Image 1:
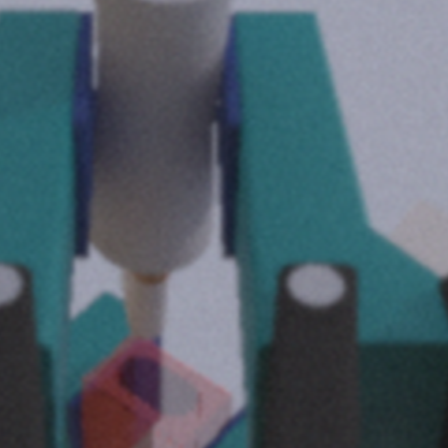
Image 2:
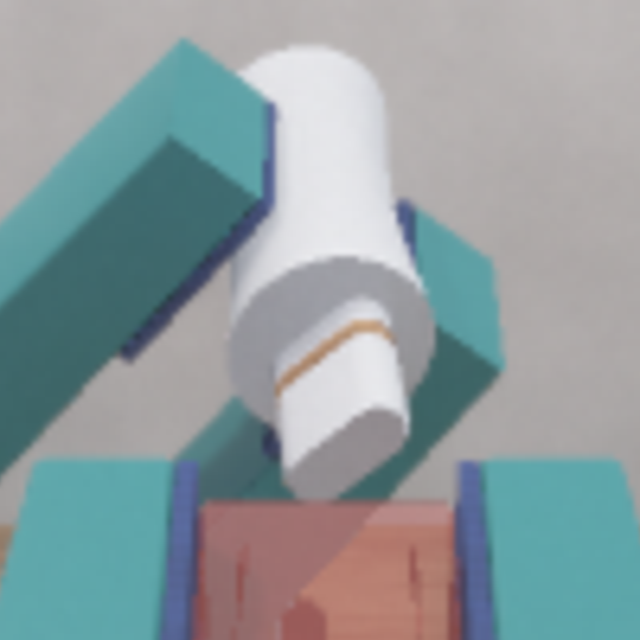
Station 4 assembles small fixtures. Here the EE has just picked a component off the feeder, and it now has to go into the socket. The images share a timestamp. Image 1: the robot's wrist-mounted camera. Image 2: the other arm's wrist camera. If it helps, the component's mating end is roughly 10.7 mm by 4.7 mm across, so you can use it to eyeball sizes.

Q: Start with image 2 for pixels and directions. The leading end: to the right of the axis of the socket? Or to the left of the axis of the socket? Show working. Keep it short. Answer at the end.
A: Leading end at x=347, y=455, socket at x=327, y=563
Gap along the axis ≈ 14.2 mm
Pushed straight in, it lands at x=349, y=574
Its miss has a component of 21.3 px to the right
Scale that way ≈ 14.57 px/mm
Offset = 21.3 / 14.57 = 1.5 mm
=> right
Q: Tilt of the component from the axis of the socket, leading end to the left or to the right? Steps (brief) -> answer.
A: Leading end at x=347, y=455
50 mm back along its center line: x=301, y=154
If it were straight, that would be at x=344, y=139
The difference has a component of 42.6 px to the left
At about 11.0 px/mm, that's 42.6 / 11.0 = 3.9 mm
Its tail end leans asin(3.9 / 50) = 4° that way, so its leading end points to the right
=> right
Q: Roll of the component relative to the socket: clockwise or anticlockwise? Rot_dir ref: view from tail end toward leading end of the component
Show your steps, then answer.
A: Across its leading end, its midline runs from x=296, y=495 to x=399, y=415
Matched to the socket, that would run from x=279, y=458 to x=415, y=452
So it's rolled about 41° clockwise
=> clockwise
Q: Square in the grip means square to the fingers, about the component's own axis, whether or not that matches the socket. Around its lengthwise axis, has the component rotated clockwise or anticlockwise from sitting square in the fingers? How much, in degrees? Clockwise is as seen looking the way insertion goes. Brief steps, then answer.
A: Across its leading end, its midline runs from x=296, y=495 to x=399, y=415
Square in the fingers, that would run from x=304, y=501 to x=391, y=409
So it's rolled about 10° anticlockwise
=> 10 deg anticlockwise
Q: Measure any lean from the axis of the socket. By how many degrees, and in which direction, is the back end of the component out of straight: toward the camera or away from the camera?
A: 2°, away from the camera
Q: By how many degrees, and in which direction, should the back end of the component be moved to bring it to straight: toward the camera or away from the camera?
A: 2°, toward the camera
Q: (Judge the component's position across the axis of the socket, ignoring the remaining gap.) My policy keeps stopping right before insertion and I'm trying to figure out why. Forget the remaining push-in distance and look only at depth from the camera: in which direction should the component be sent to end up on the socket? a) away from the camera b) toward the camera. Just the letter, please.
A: b
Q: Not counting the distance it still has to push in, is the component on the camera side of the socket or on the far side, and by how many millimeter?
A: On the far side, 1.0 mm.
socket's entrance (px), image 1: x=157, y=385
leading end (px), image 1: x=143, y=305
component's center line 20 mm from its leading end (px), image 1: x=150, y=193
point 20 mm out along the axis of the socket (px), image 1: x=157, y=273
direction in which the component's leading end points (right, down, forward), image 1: [-0.06, 0.82, 0.57]
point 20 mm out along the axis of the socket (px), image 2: x=327, y=401
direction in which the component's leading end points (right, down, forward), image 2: [0.08, 0.48, -0.87]
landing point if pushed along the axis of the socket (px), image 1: x=143, y=384
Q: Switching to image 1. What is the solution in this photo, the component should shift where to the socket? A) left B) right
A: B
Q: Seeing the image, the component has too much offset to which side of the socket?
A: The left
